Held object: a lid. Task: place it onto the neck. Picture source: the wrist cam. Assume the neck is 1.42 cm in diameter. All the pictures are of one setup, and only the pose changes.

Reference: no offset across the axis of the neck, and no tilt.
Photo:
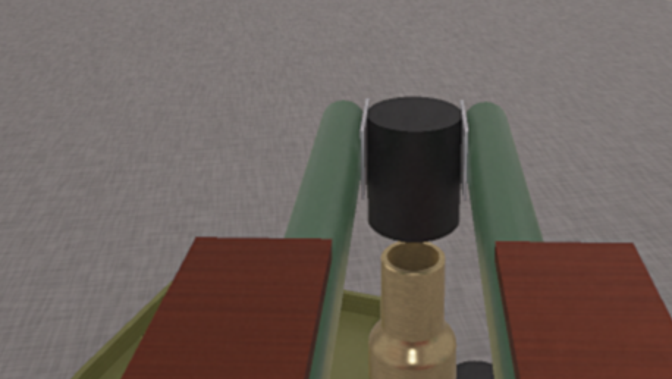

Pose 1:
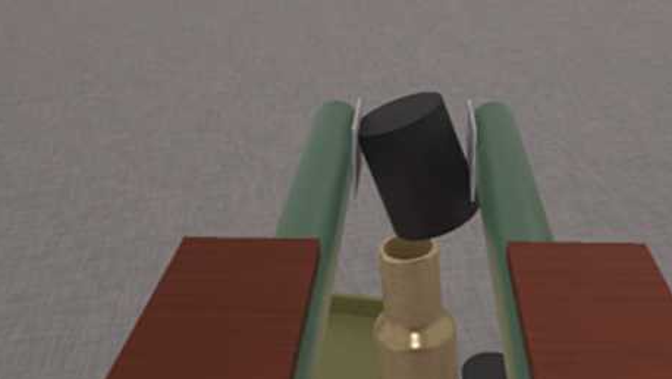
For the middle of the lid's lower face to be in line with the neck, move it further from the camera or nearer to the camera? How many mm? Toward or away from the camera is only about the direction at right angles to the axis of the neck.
further, 12.1 mm
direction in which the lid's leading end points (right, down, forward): [0.35, 0.92, 0.18]

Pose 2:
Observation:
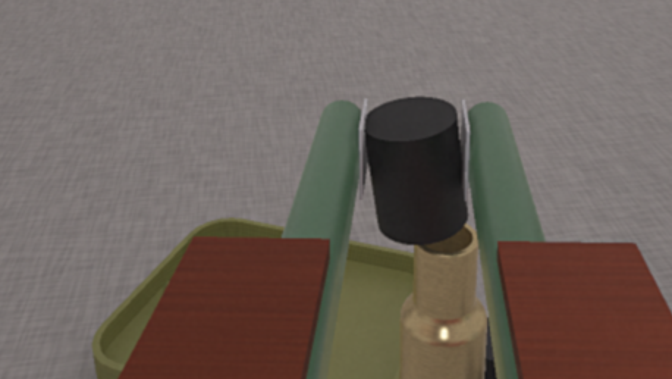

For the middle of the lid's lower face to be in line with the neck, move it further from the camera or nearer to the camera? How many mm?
nearer, 0.2 mm
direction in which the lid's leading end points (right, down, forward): [0.12, 0.94, 0.32]
